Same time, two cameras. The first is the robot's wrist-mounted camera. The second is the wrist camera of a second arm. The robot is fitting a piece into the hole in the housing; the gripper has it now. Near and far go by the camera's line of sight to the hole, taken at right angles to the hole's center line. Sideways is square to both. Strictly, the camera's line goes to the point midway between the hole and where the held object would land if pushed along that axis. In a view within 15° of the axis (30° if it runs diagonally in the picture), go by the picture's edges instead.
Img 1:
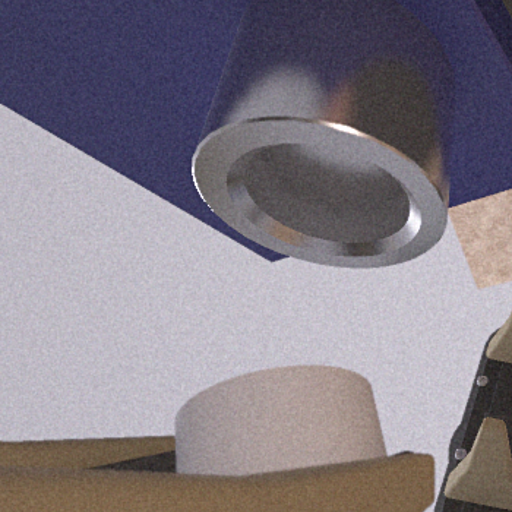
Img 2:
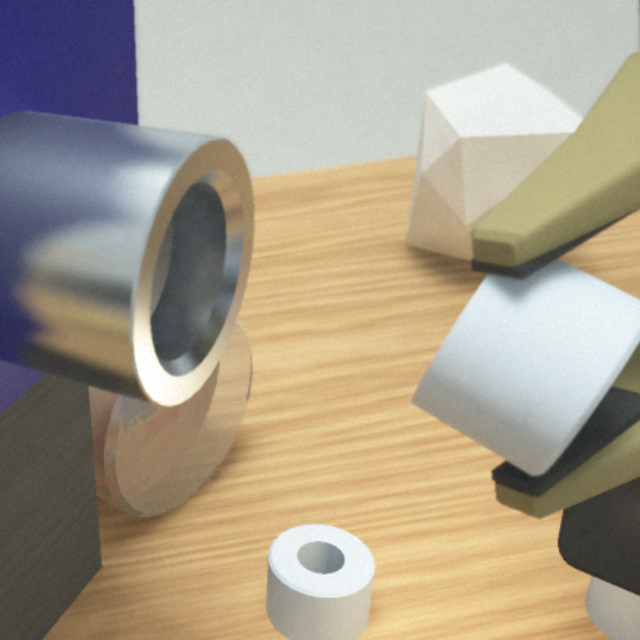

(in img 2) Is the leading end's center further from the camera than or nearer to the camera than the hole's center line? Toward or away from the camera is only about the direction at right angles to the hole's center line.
Further
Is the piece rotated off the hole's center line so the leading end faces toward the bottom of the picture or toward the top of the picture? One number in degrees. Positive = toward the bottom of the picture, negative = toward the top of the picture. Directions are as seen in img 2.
-18
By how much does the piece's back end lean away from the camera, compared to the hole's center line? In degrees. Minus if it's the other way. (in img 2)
+4
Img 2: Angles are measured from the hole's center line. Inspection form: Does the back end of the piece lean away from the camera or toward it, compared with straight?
The back end leans 4° away from the camera.
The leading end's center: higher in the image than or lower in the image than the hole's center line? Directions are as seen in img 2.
Higher
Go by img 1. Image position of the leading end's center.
(282, 409)
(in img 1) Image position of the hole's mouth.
(329, 208)
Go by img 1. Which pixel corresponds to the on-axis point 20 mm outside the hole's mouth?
(310, 308)
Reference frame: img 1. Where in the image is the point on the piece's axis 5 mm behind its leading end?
(286, 441)
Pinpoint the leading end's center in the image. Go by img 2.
(464, 323)
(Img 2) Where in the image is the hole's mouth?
(200, 275)
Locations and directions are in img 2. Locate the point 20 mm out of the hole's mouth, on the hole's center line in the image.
(332, 303)
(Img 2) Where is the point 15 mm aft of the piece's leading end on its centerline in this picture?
(575, 384)
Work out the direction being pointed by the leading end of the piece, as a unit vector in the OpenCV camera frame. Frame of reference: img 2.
[-0.77, -0.52, 0.37]
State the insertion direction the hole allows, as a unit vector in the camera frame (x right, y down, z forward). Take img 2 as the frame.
[-0.84, -0.23, 0.49]
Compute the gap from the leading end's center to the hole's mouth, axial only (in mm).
37.1 mm
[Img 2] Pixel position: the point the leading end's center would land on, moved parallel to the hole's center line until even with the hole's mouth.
(203, 269)
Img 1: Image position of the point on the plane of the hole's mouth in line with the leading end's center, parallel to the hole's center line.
(322, 204)
